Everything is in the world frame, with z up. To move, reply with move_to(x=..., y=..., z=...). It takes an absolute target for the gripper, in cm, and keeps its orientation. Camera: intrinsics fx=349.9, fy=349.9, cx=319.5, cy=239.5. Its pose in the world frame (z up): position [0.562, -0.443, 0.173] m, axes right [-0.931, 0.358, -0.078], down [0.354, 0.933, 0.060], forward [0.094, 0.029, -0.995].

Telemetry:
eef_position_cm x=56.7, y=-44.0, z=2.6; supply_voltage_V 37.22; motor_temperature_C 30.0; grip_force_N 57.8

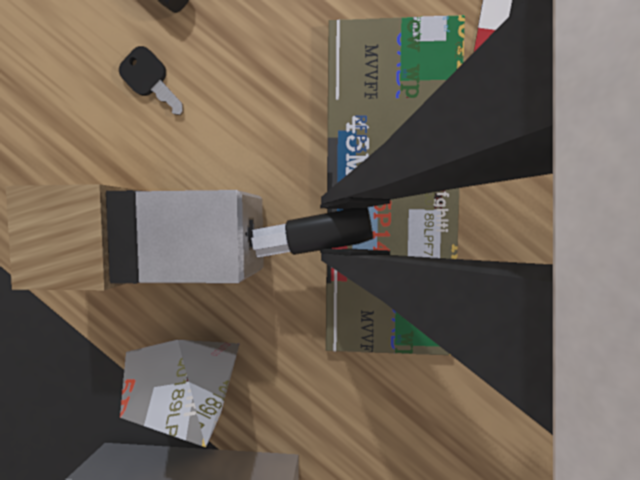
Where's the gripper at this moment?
x=56.7, y=-44.0, z=2.6
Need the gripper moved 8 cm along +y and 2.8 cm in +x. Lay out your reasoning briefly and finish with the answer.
Now at x=56.7, y=-44.0, z=2.6
Move by x=2.8, y=8.0, z=0.0
x: 56.7 + 2.8 = 59.5
y: -44.0 + 8.0 = -36.0
z: 2.6 + 0.0 = 2.6
So: move_to(x=59.5, y=-36.0, z=2.6)
